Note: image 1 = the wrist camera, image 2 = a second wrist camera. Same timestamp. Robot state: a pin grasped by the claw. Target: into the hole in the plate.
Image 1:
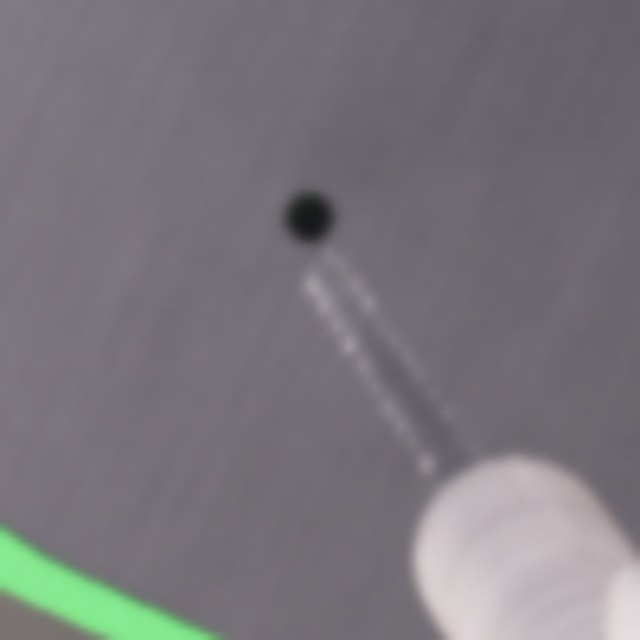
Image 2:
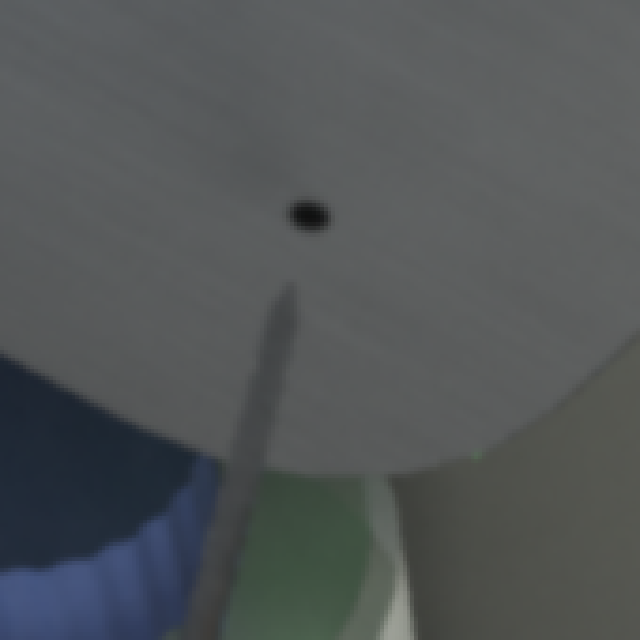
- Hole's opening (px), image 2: [309, 216]
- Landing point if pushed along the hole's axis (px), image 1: [286, 216]
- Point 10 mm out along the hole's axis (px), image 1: [361, 292]
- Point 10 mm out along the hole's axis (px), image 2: [277, 337]
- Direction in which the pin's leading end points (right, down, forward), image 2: [0.26, -0.73, 0.64]
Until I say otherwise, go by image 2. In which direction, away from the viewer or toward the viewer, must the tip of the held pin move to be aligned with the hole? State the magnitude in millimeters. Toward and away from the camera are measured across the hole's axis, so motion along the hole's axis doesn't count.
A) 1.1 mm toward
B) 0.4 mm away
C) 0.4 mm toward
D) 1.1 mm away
A
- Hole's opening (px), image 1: [309, 217]
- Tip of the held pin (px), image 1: [309, 249]
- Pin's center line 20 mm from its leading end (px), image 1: [424, 421]
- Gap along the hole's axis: 4.6 mm
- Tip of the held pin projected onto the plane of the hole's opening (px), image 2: [306, 229]
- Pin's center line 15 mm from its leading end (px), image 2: [243, 475]
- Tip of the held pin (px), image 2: [291, 283]
